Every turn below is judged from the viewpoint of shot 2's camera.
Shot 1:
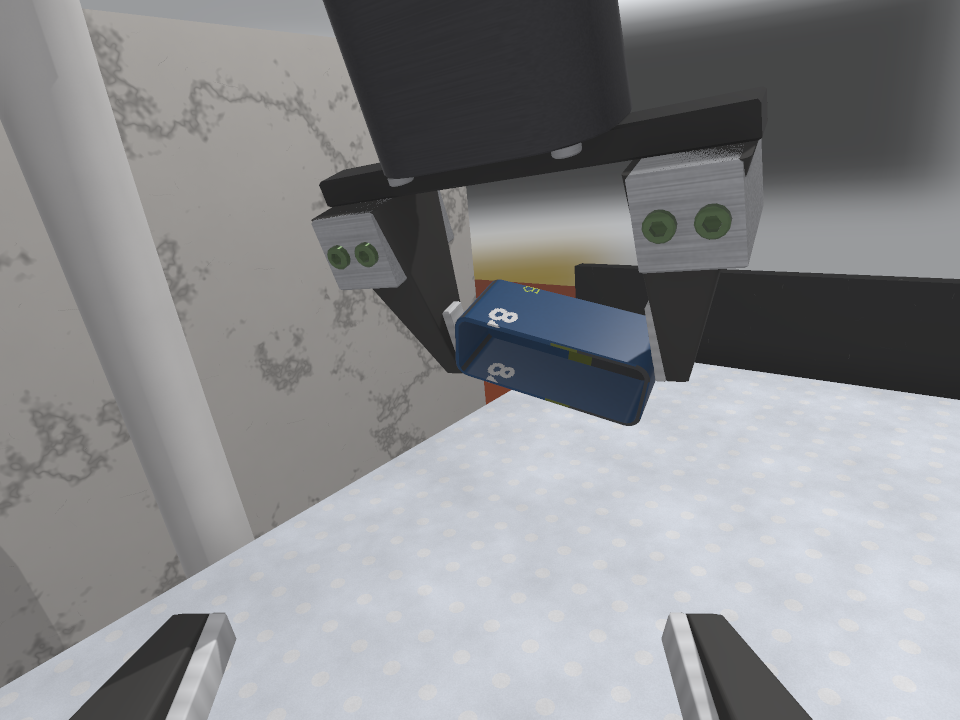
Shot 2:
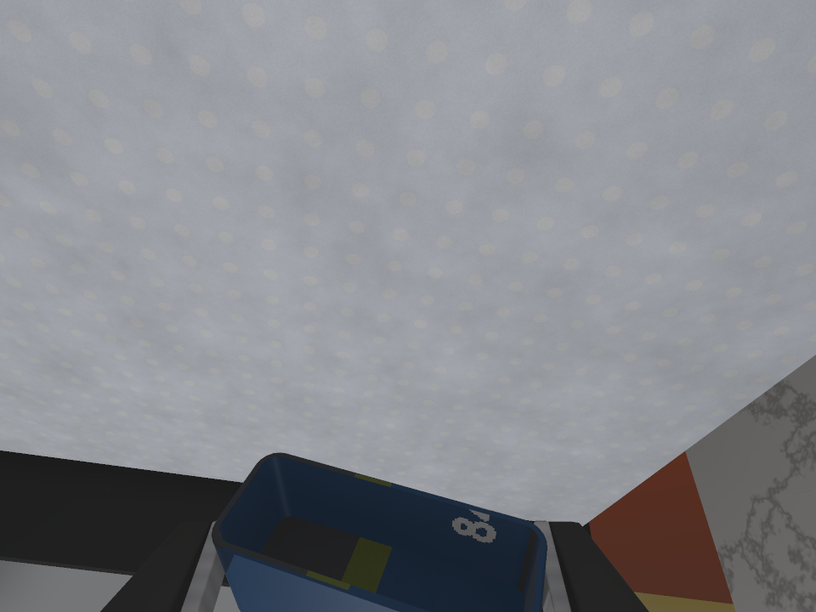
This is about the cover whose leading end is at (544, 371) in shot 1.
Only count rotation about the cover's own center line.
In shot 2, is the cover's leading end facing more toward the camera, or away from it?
Toward

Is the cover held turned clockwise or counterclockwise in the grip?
Clockwise

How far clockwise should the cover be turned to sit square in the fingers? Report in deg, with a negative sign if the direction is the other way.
-17.9

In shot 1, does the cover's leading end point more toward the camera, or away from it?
Toward
